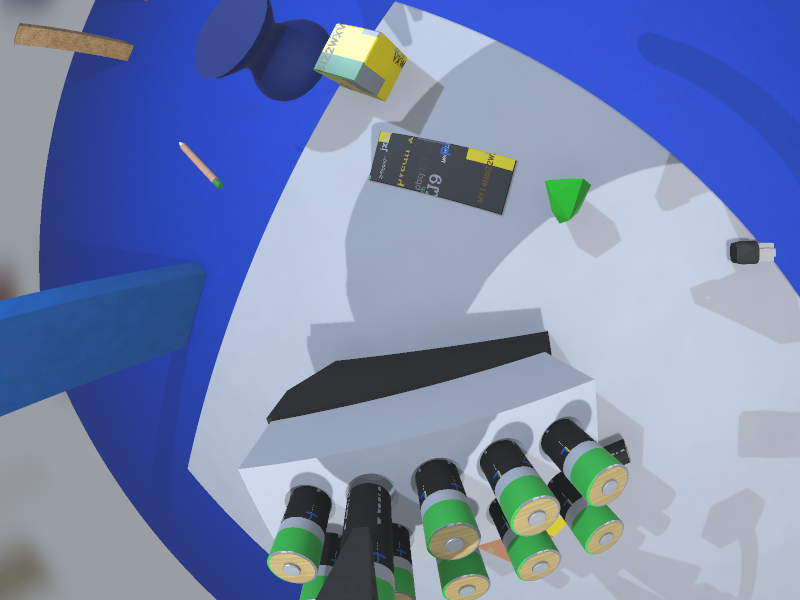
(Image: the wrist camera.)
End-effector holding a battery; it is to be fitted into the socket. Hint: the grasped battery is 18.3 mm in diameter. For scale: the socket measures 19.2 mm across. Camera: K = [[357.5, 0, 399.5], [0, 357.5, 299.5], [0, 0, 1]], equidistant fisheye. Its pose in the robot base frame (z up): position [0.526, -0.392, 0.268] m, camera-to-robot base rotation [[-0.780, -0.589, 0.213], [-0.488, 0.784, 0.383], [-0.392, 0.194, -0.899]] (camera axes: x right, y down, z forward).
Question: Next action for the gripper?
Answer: Move the battery 1 mm to the right and 1 mm toward the viewer. Then guide it straight in.
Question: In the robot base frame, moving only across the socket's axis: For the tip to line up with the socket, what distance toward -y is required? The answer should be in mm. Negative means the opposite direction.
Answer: 1
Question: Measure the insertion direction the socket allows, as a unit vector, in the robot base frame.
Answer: [0.30, 0.33, -0.89]
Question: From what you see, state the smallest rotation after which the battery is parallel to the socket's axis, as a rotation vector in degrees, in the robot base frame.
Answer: [0, 0, 0]
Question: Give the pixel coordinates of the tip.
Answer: [369, 499]
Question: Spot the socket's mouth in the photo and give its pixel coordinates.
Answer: [372, 495]
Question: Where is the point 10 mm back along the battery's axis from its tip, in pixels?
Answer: [368, 514]
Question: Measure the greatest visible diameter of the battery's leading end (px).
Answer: 44 px
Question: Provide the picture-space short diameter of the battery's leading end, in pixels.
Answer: 33 px
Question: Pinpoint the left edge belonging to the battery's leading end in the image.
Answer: [347, 498]
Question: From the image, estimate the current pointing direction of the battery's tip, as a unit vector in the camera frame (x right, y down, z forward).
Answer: [-0.04, -0.09, 0.99]
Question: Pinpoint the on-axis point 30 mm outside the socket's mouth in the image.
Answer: [370, 542]
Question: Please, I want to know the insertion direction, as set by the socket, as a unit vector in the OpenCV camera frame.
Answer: [-0.04, -0.09, 0.99]
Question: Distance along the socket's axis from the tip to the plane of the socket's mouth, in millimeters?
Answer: 2 mm
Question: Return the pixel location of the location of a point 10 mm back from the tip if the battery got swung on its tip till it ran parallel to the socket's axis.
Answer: [368, 514]
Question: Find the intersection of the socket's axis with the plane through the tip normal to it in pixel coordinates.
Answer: [372, 498]
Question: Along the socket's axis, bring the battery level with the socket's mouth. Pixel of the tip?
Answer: [369, 496]
